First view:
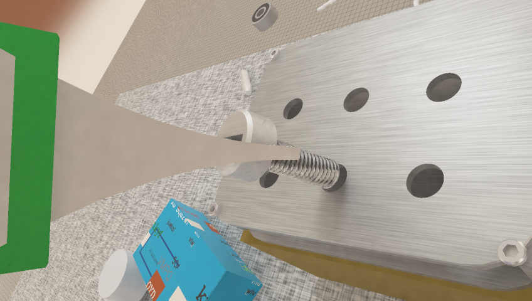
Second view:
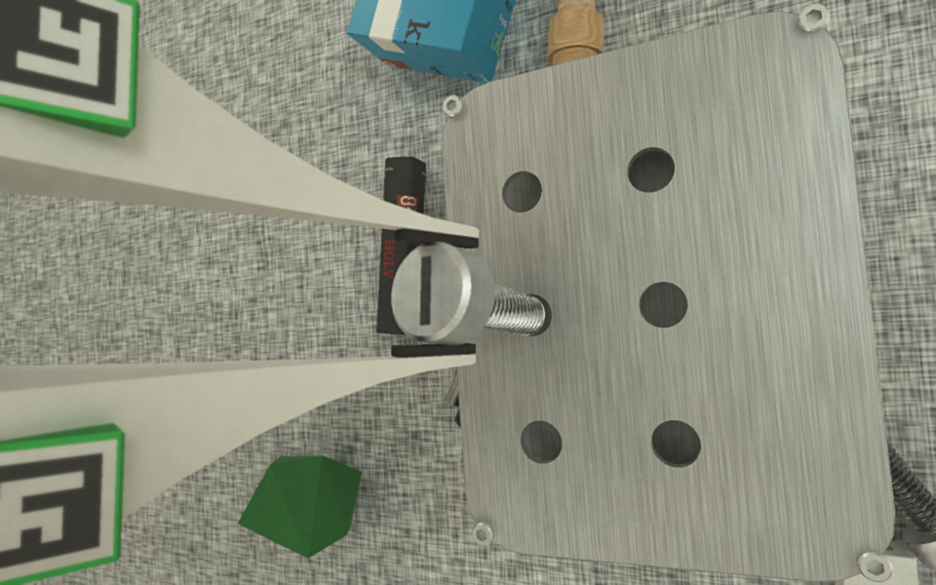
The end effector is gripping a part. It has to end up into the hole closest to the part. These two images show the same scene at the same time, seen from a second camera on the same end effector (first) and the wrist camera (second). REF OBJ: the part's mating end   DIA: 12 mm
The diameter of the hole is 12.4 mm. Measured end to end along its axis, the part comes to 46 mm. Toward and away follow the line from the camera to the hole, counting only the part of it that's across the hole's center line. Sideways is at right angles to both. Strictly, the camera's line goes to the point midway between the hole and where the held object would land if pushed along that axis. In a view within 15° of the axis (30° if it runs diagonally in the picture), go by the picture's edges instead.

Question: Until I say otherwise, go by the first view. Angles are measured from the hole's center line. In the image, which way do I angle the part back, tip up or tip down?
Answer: Tip down
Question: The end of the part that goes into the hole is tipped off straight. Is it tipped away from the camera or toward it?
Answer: toward
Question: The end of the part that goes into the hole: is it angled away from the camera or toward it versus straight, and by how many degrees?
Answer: Toward the camera, 2°
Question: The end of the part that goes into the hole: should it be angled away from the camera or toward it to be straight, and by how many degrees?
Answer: Away from the camera, 2°
